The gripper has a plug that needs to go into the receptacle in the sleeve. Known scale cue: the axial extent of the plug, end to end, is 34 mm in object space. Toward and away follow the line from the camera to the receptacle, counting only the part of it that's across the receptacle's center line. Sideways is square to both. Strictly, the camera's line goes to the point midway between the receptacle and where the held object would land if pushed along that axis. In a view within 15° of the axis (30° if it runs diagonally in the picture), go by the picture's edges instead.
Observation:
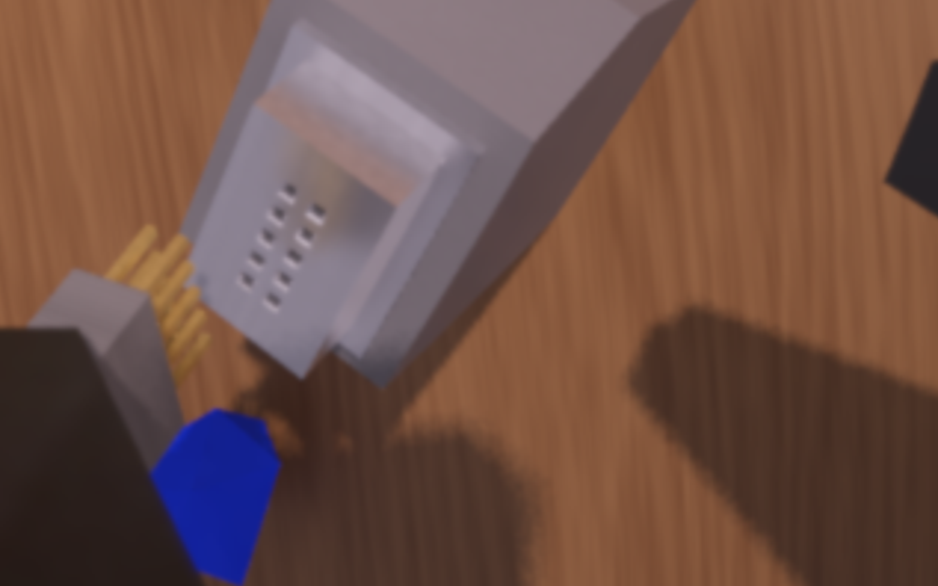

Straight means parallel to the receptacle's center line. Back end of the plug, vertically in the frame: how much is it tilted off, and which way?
10°, down
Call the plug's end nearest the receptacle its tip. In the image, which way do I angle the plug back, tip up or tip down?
Tip down
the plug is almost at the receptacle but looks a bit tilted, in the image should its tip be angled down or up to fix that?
its tip should be angled down.
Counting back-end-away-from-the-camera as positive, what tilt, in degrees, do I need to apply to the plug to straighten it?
-8 degrees
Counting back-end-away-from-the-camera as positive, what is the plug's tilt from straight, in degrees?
8 degrees
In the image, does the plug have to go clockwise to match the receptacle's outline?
Yes.
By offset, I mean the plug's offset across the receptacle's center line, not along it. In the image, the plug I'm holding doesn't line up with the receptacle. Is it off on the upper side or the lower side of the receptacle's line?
upper
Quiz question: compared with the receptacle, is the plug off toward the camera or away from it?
Away from it
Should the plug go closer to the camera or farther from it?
Closer
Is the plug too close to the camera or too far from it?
Too far
